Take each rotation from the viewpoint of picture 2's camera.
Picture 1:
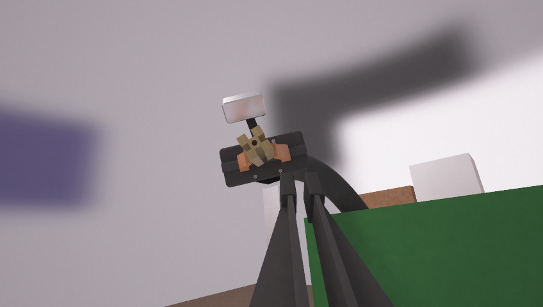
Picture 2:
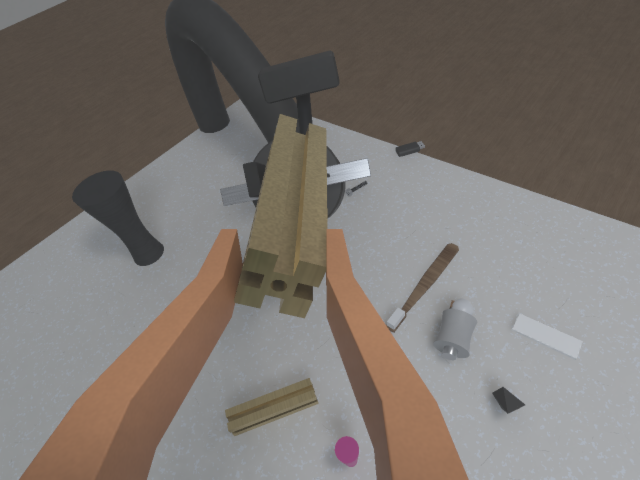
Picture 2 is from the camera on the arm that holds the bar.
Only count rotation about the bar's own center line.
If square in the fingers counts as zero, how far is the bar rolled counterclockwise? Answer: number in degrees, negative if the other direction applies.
-18
